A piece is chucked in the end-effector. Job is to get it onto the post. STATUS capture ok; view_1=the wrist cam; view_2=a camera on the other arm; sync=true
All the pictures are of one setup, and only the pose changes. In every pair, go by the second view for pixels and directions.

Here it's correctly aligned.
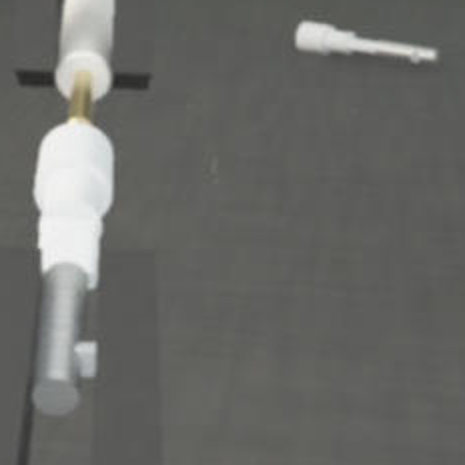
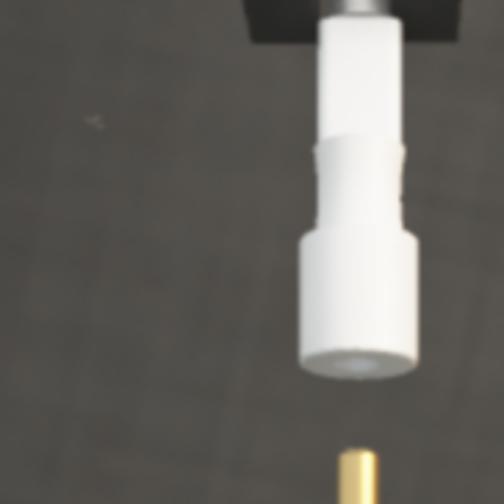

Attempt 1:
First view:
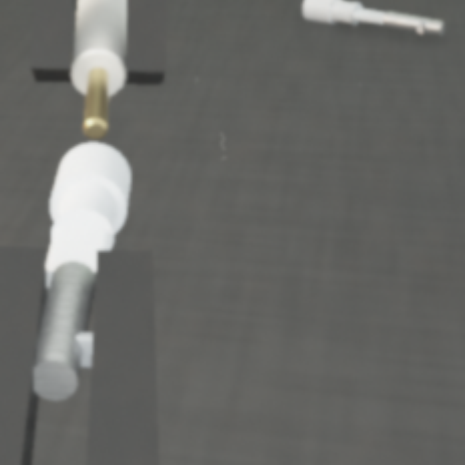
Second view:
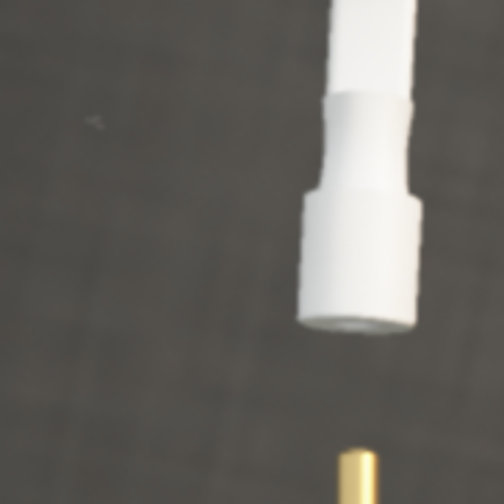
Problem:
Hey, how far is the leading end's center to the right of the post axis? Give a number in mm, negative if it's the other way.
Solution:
0
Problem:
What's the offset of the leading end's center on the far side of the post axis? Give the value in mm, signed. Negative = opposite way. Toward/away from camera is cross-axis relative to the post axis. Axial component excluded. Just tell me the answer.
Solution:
1
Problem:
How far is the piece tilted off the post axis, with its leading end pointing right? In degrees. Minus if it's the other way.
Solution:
-3
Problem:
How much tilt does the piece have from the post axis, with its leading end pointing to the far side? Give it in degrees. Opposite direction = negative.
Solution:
8
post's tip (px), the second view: (357,451)
